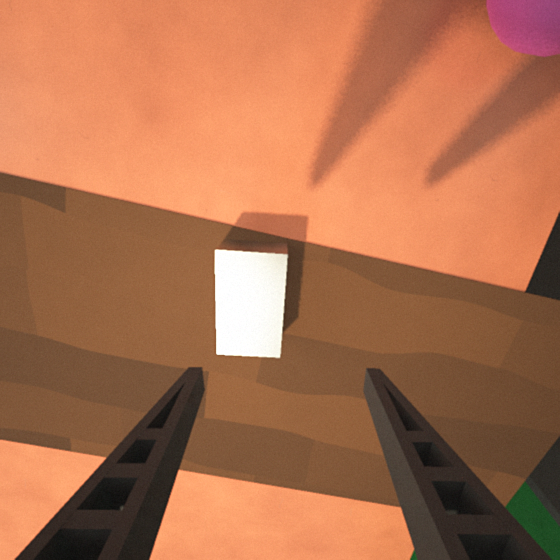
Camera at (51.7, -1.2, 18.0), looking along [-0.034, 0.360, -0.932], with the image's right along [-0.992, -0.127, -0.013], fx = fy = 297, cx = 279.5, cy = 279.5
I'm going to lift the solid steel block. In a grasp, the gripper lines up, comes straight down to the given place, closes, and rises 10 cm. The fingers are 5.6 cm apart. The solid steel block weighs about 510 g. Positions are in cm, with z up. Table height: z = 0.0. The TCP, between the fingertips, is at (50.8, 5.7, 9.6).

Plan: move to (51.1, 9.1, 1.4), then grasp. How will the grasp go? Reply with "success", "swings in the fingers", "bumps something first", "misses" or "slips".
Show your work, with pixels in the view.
Open fingertips: (229, 335) and (315, 336)
Their height above the table: 1.4 cm
Way in: a finger hits the solid steel block at (217, 338).
Answer: bumps something first
